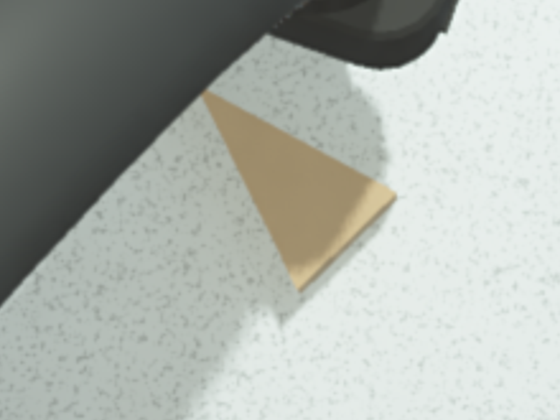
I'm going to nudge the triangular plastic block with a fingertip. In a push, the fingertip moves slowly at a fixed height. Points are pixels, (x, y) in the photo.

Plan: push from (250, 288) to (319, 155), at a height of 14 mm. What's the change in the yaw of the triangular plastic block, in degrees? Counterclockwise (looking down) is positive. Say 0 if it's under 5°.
44
